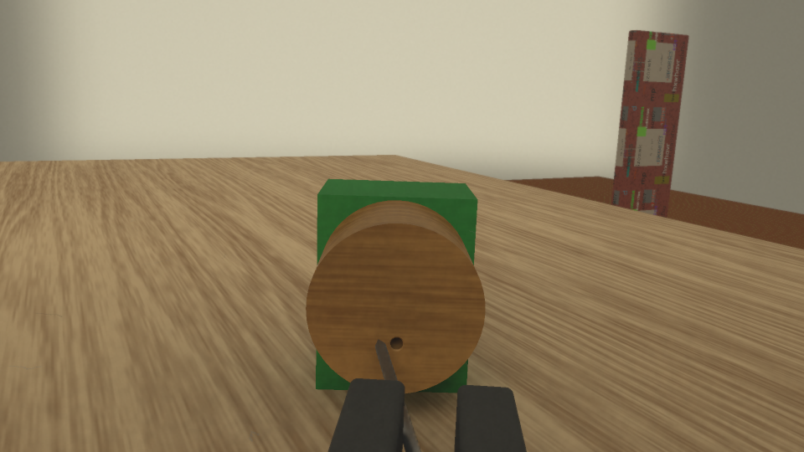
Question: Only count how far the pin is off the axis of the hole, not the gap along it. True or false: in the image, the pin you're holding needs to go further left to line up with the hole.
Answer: False
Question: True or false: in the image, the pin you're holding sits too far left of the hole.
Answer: True
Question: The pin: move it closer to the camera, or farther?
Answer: Farther
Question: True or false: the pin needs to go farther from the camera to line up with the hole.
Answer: True
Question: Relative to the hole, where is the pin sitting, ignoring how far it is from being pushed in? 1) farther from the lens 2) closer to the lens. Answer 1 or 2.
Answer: 2
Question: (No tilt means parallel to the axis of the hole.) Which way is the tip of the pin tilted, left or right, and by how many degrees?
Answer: Left, 8 degrees
